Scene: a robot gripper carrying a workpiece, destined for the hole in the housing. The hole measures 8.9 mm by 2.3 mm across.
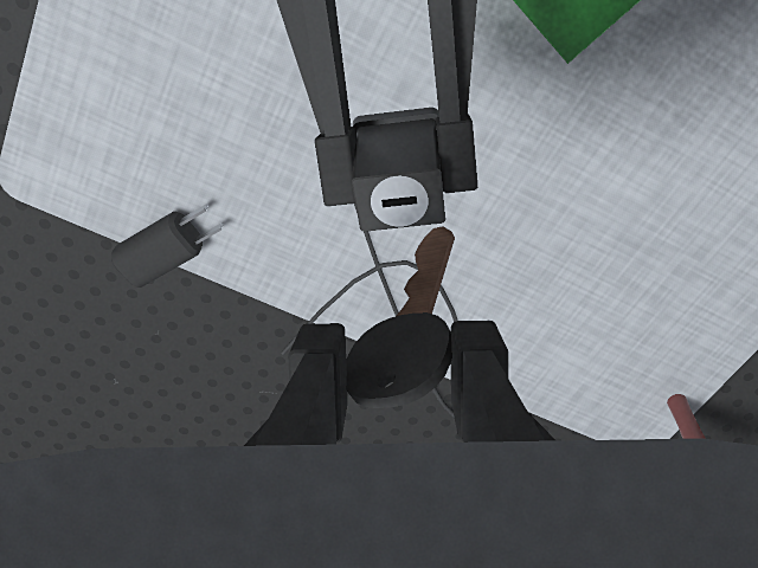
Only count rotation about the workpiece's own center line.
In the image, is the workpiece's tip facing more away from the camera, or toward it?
away

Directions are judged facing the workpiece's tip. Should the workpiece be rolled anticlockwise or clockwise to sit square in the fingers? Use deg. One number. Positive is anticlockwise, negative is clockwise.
+24
